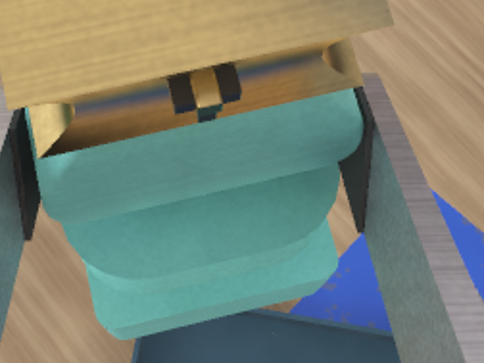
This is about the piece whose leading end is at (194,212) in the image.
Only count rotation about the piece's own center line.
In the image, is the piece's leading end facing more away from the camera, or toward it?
away
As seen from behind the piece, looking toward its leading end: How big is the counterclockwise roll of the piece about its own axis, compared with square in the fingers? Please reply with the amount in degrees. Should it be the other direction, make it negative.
12.1
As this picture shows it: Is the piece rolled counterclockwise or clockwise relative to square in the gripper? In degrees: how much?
12.1 deg counterclockwise
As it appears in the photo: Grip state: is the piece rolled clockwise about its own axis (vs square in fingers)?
no
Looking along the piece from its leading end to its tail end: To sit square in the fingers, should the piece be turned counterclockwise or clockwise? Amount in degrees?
12.1 deg counterclockwise
